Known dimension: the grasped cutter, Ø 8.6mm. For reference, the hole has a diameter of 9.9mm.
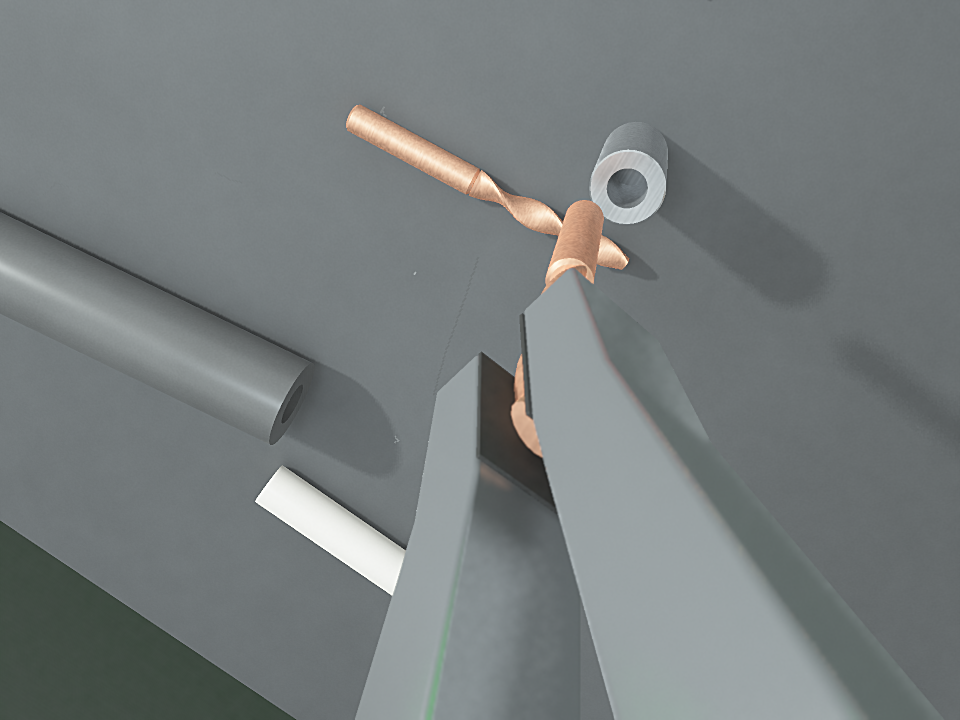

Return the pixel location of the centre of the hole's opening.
(627, 188)
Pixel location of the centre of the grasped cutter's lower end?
(584, 217)
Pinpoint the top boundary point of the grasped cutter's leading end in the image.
(585, 202)
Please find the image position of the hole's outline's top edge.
(628, 168)
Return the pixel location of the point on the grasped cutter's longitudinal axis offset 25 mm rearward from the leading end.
(576, 252)
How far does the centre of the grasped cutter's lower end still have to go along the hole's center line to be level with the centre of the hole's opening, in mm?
Hard to tell from nearly end-on: about 12 to 33 mm. A look from the side would settle it.
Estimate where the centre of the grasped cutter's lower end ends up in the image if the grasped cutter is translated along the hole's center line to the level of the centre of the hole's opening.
(593, 194)
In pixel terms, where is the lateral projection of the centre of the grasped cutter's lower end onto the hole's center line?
(621, 211)
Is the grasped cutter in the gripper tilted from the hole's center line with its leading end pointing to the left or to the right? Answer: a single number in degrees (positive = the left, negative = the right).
2
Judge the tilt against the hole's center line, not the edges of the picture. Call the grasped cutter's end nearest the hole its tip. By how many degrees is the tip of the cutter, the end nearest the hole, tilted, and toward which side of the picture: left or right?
2° to the left
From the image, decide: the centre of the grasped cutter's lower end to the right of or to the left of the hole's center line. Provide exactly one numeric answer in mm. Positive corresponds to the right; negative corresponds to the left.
-8.1
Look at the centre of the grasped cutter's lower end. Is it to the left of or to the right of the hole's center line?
left
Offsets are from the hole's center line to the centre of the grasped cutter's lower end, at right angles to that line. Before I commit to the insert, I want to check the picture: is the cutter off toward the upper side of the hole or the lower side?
It's off toward the lower side in the picture.
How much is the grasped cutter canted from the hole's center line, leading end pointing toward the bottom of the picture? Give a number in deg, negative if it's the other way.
0
